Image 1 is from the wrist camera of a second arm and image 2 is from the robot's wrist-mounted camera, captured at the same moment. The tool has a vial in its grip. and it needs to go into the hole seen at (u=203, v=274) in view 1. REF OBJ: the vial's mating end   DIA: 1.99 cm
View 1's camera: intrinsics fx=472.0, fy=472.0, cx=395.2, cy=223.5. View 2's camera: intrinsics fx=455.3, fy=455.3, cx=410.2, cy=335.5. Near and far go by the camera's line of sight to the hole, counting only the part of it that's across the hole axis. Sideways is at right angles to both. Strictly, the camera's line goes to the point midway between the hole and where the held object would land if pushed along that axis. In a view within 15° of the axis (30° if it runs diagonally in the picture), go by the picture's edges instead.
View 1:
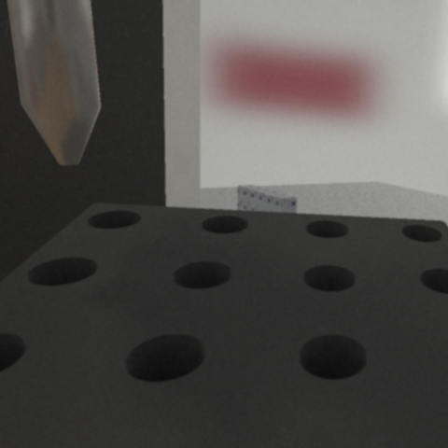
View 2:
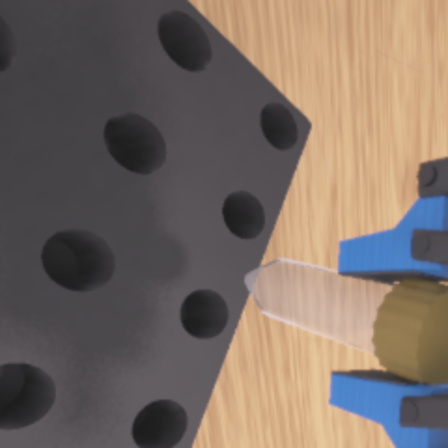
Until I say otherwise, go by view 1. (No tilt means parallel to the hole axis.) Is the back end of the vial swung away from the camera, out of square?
Yes
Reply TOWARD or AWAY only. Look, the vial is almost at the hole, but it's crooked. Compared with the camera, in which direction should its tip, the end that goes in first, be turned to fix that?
AWAY
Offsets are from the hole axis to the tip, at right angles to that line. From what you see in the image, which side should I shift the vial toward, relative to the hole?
The right
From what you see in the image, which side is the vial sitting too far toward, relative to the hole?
The left
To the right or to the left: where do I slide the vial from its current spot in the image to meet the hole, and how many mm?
To the right, 37.5 mm
